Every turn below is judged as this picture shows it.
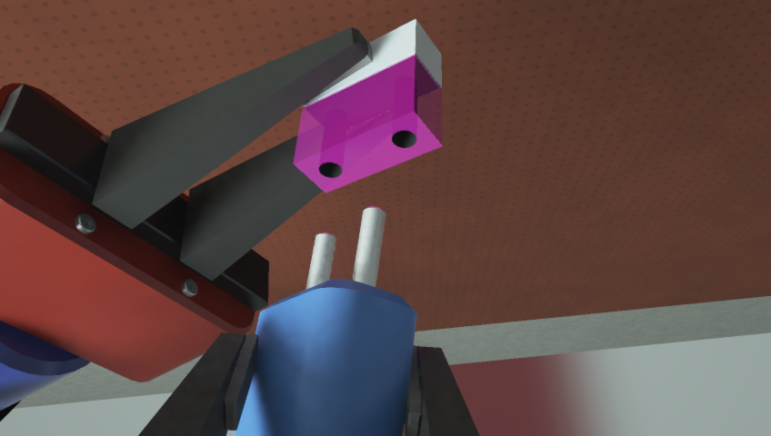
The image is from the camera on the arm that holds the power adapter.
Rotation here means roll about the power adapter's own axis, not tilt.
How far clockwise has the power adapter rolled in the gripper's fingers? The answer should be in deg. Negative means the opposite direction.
30.4
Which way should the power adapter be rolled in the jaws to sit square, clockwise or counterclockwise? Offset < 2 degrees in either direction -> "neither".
Counterclockwise
